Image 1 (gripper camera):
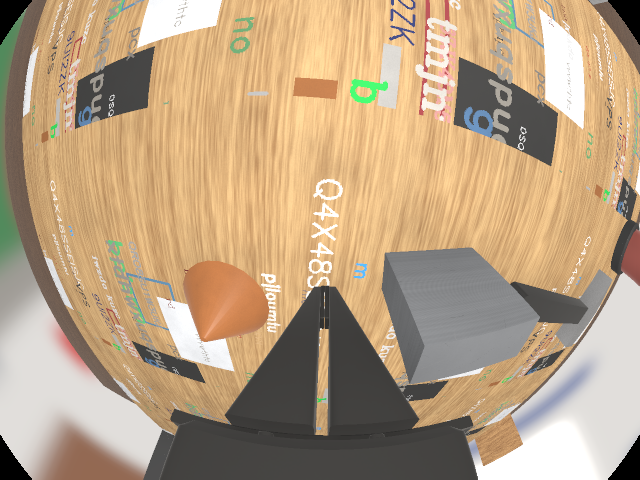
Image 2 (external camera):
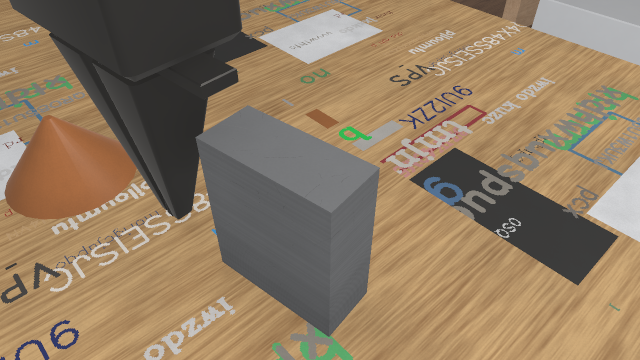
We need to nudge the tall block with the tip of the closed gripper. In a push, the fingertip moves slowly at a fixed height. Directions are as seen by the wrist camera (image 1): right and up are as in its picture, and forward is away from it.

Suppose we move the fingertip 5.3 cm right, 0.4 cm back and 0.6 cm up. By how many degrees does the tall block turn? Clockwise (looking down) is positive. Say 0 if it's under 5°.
0
